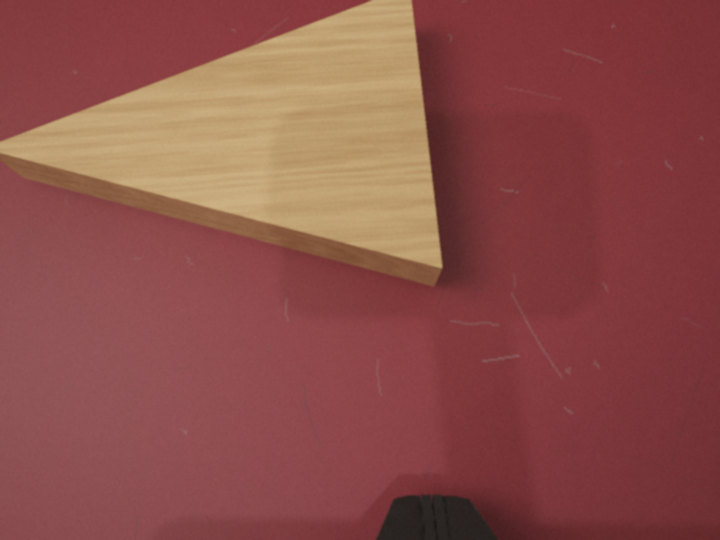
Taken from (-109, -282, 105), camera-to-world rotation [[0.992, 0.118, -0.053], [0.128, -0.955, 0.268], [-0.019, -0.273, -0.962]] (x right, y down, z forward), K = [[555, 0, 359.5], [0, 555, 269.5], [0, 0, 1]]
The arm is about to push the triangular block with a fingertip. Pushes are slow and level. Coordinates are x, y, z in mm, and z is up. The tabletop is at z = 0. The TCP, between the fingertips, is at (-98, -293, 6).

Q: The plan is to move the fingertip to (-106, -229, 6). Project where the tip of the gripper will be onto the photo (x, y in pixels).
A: (417, 152)

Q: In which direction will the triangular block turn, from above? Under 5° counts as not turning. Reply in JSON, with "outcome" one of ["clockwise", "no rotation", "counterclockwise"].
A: {"outcome": "counterclockwise"}
